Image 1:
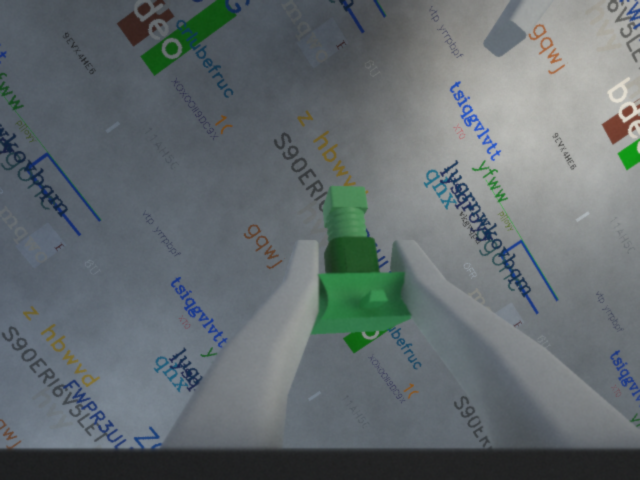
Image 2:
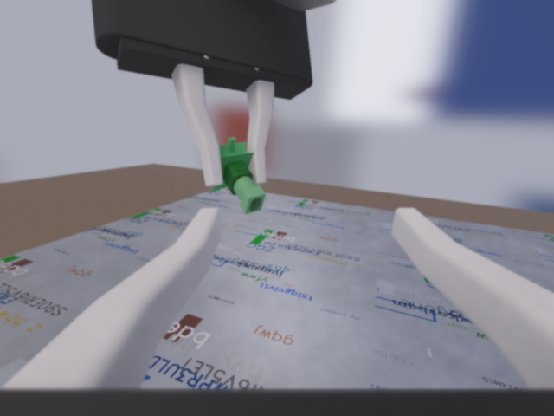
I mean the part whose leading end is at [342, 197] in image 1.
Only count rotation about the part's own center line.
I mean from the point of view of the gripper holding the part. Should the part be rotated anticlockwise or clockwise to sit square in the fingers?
Anticlockwise
